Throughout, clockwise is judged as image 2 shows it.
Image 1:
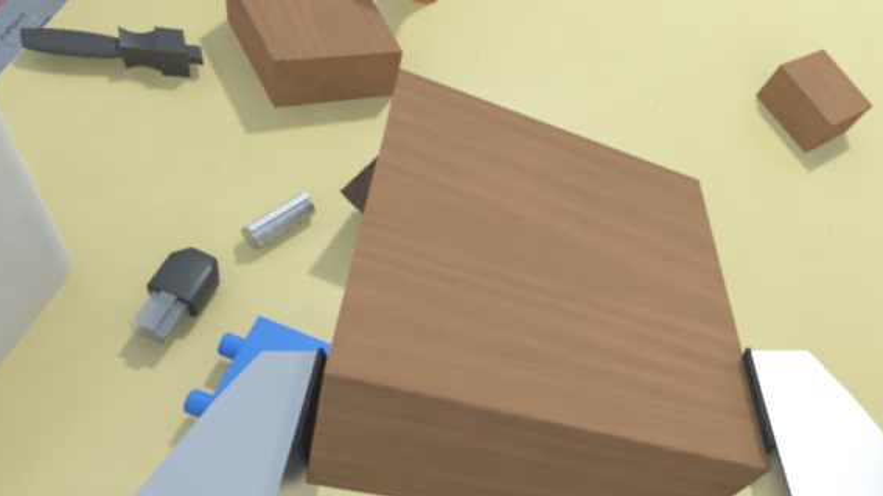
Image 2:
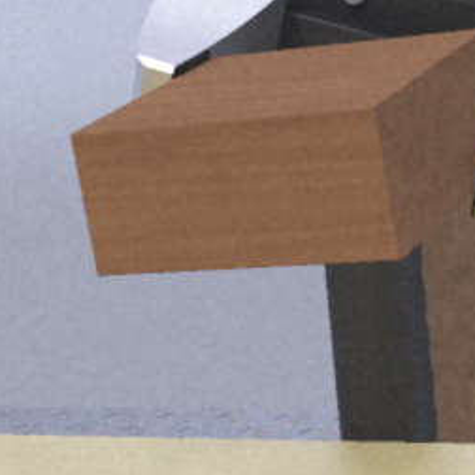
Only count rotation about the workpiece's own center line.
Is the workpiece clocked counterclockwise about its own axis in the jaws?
Yes

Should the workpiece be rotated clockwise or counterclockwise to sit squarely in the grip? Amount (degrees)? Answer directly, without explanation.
21° clockwise
